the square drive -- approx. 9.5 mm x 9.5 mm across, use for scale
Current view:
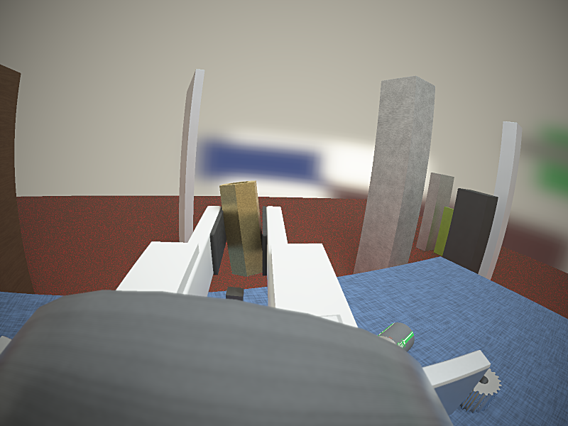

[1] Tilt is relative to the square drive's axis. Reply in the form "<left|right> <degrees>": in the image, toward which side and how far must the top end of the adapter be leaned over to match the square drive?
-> right 11

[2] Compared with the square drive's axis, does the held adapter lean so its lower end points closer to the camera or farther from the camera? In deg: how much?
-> 4 degrees closer

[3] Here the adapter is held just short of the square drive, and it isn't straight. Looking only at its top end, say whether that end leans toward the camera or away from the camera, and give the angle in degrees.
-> Away from the camera, 4°
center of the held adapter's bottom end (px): [249, 269]
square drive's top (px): [235, 291]
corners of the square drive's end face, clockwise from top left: [227, 286], [244, 287], [242, 296], [225, 295]
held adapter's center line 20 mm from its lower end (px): [244, 233]
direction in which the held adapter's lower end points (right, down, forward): [0.09, 0.98, 0.18]
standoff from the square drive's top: 14.4 mm
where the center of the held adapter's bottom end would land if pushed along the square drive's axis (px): [248, 292]
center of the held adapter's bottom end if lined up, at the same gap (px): [235, 268]
